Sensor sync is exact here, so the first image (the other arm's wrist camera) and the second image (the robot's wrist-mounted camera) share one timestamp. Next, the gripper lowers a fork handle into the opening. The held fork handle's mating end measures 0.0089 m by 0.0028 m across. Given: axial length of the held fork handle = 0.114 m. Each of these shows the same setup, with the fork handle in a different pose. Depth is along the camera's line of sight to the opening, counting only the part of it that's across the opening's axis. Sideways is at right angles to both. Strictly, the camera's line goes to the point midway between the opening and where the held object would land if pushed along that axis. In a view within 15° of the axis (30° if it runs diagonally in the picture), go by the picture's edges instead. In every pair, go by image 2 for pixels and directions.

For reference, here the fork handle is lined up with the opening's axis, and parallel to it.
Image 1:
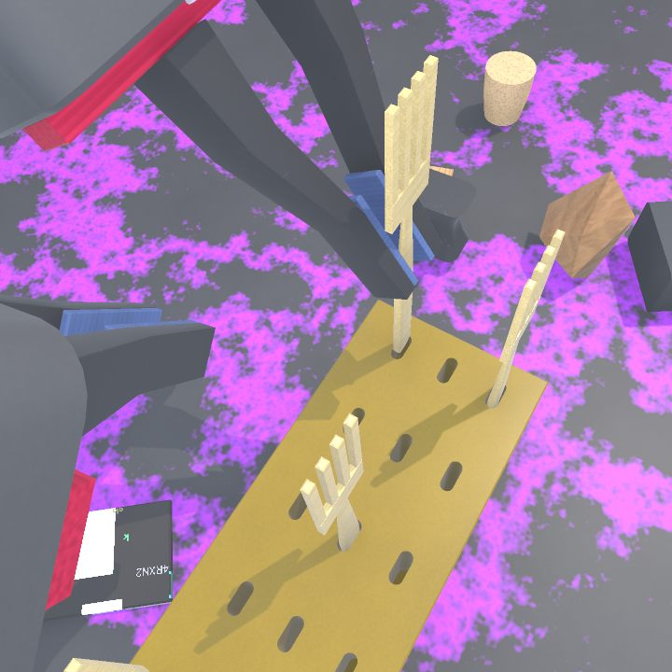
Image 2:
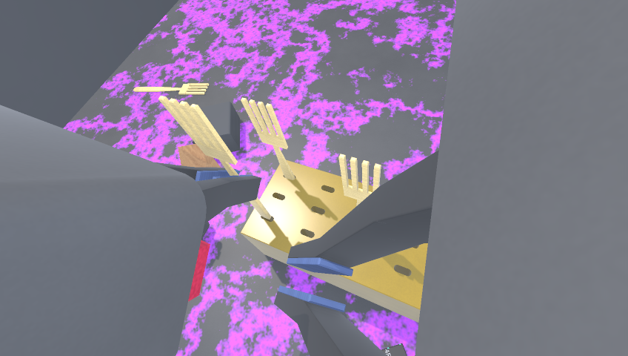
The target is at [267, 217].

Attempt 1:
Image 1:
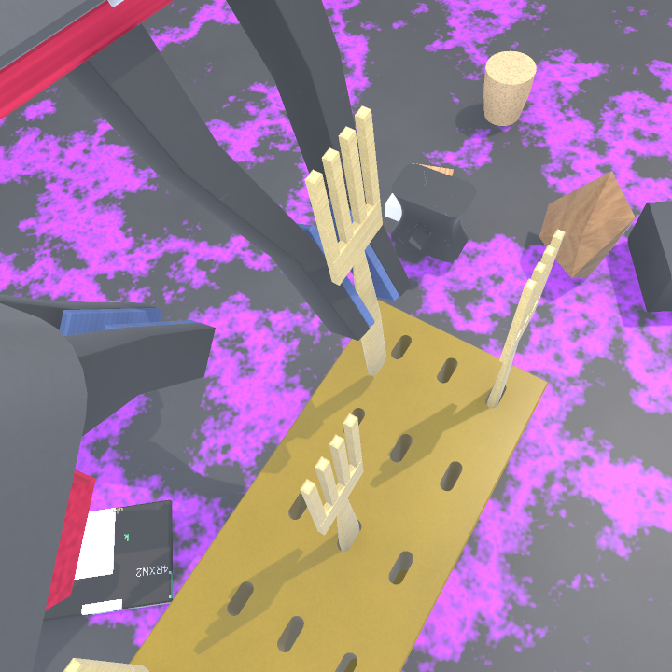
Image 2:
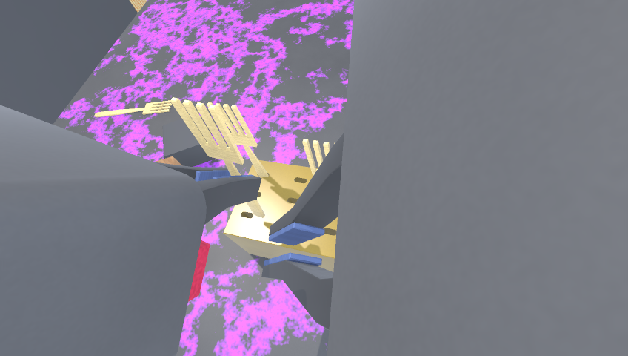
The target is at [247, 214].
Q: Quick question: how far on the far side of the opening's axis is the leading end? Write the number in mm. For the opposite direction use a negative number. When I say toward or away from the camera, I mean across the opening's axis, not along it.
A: -12.5
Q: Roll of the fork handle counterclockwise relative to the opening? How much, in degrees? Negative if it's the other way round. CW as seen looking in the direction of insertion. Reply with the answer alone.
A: -2
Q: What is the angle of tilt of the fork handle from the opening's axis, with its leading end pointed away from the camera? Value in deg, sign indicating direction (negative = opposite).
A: 5

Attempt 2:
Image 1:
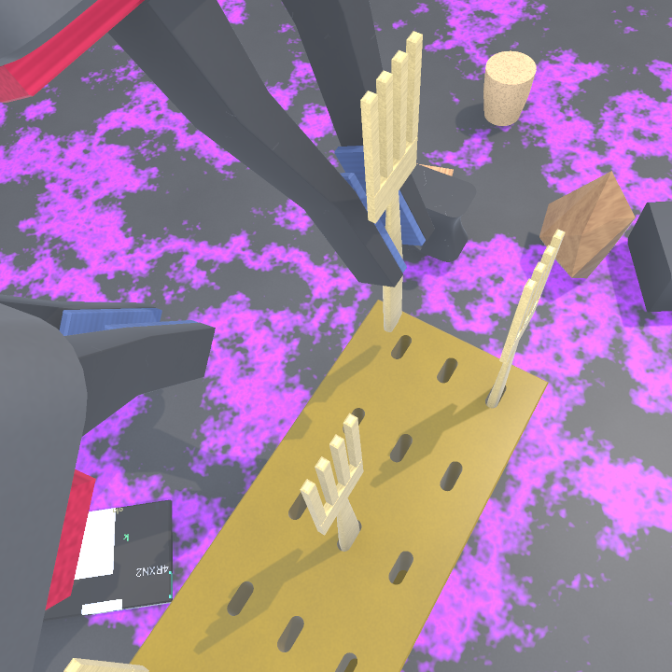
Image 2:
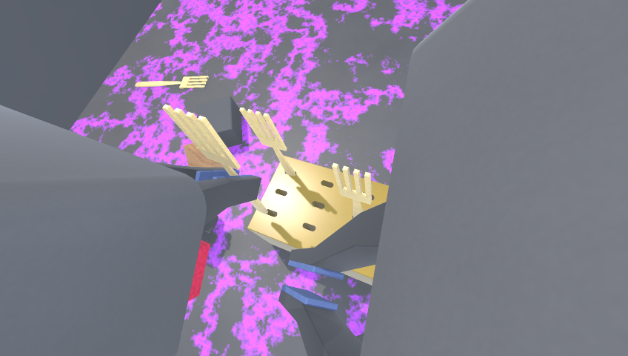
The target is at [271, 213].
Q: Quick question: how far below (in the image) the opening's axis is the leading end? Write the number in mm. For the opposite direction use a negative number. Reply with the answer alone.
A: 3.3
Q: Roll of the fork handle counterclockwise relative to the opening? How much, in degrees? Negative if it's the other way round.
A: -1
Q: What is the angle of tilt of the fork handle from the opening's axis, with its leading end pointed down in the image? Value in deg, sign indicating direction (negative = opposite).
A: 0

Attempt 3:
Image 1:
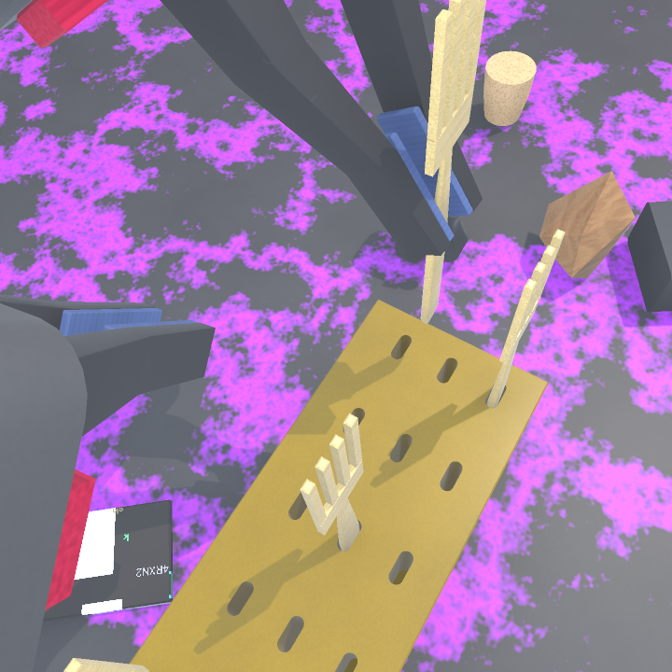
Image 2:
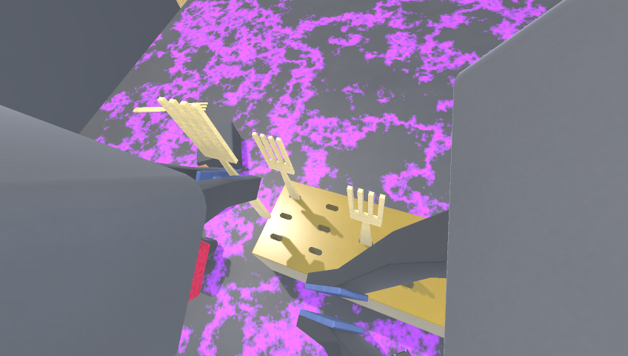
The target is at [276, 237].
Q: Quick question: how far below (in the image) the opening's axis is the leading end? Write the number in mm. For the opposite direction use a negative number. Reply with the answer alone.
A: -8.2
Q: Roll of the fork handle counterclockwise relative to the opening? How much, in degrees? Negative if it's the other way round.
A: 2
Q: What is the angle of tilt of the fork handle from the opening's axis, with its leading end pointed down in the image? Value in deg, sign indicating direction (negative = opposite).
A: 0

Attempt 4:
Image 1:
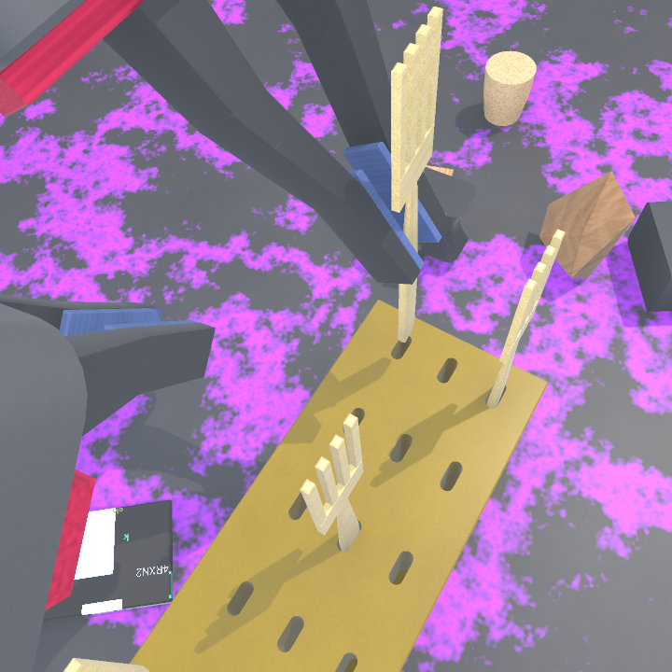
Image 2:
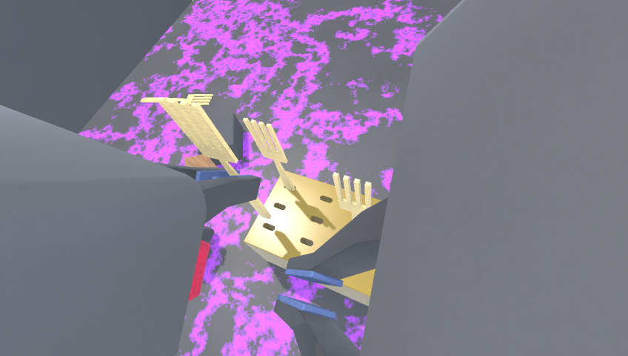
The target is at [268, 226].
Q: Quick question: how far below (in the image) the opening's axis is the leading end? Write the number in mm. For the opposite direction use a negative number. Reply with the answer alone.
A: -1.5
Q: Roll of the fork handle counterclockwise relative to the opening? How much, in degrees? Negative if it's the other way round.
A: 5
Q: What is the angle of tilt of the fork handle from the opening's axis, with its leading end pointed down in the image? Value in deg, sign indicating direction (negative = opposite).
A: 0

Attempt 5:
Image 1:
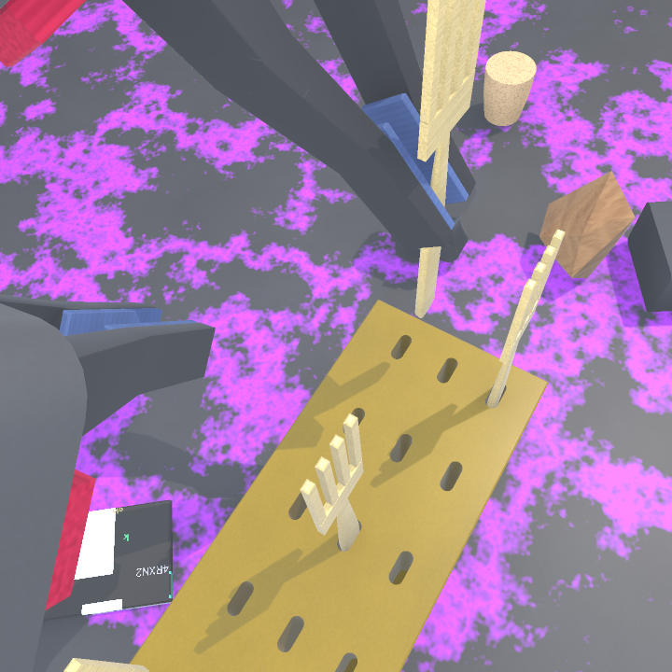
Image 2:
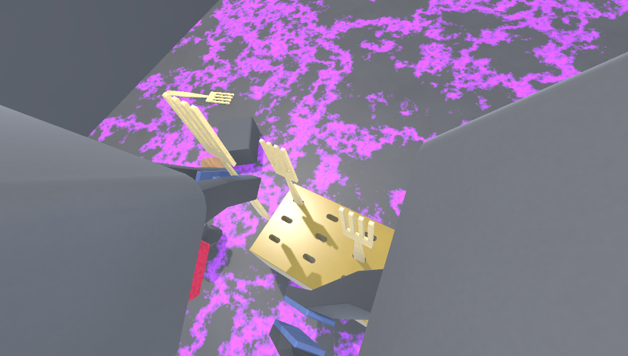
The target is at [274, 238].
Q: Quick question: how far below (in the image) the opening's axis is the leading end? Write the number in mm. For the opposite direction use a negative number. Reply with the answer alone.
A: -6.5
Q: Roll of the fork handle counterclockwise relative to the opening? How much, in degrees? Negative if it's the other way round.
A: -2
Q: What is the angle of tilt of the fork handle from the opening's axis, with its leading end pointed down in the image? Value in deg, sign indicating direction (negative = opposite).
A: 0
